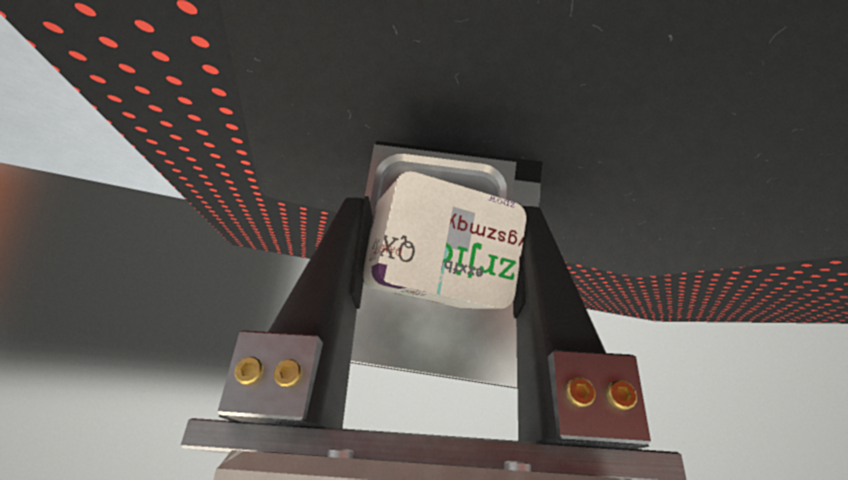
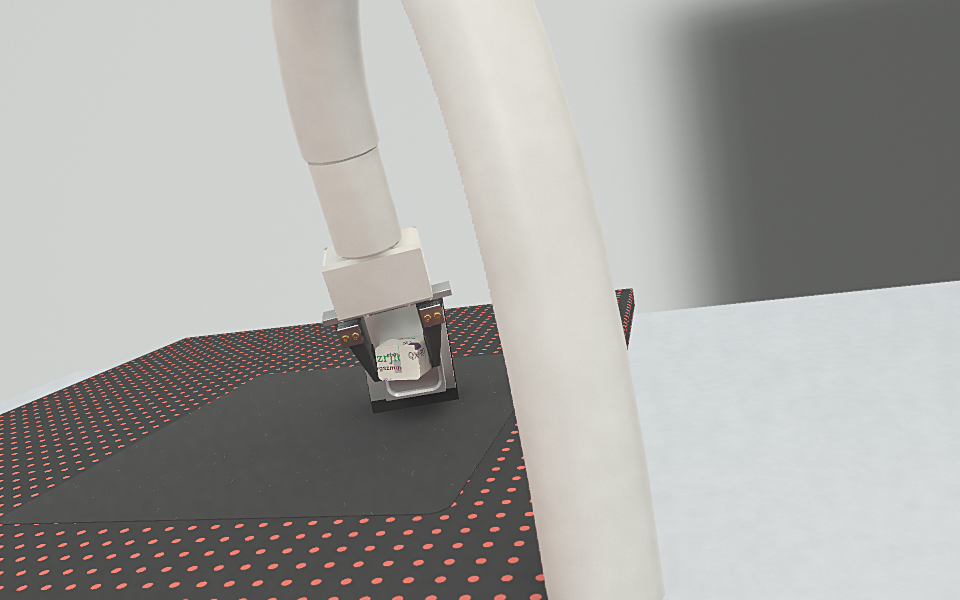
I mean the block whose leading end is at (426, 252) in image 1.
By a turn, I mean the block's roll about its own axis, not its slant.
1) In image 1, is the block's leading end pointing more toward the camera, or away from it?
Away

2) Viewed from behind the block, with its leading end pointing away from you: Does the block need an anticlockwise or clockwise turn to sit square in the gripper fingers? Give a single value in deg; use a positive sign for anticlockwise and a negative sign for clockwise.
+8

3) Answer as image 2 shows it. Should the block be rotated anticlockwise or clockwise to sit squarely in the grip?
Anticlockwise
